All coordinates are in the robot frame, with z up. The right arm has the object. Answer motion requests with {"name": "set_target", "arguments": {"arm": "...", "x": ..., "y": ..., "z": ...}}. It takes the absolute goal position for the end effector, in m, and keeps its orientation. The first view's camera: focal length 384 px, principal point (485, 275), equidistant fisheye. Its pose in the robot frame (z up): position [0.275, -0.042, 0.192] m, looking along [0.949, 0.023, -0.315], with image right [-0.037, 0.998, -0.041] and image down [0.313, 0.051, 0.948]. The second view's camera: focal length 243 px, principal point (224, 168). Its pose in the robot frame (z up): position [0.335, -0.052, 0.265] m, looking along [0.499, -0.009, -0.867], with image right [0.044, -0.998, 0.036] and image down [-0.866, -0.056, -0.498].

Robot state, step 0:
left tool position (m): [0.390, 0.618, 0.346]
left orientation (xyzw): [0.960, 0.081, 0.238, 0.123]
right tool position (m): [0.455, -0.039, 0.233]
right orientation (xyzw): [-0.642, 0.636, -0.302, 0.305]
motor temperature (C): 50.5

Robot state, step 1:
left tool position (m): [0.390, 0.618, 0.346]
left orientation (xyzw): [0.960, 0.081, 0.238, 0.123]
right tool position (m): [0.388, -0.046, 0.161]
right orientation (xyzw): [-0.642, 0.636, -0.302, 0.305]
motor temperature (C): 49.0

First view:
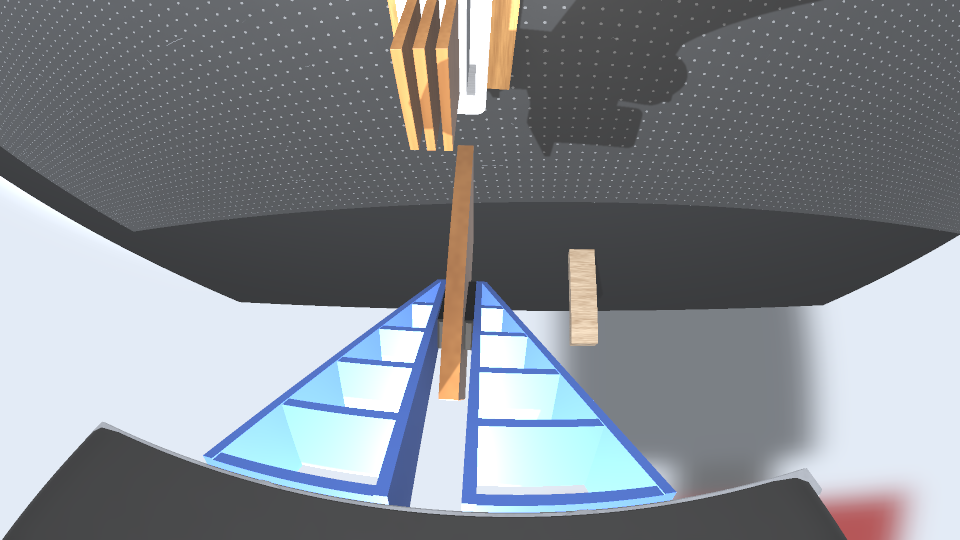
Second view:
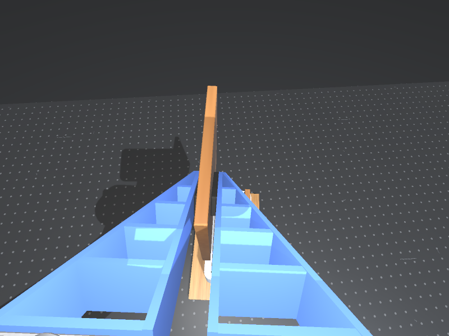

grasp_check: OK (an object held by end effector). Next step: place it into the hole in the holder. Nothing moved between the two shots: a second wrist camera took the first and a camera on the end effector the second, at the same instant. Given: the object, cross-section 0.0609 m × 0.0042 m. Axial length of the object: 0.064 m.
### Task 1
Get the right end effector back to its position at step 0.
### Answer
{"name": "set_target", "arguments": {"arm": "right", "x": 0.455, "y": -0.039, "z": 0.233}}
